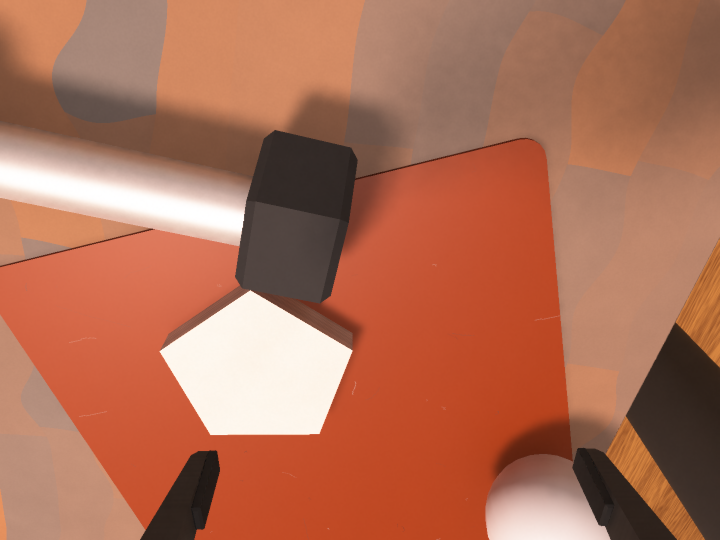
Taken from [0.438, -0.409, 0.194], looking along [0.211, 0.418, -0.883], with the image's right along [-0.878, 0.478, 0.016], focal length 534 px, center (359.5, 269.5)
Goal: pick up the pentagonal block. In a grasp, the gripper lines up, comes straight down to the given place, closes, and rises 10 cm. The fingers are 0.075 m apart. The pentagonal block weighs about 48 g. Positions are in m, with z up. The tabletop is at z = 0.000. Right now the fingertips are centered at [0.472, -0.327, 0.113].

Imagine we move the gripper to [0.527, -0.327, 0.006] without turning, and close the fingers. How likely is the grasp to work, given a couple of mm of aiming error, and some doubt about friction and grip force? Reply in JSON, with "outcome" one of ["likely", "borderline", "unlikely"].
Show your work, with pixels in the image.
Open fingertips: [165, 301] and [348, 301]
Their height above the table: 0.006 m
Way in: clear.
The fingers overlap it by 0.007 m from their tips.
They meet a corner or a slope.
That's too steep for friction to hold.
Answer: {"outcome": "unlikely"}
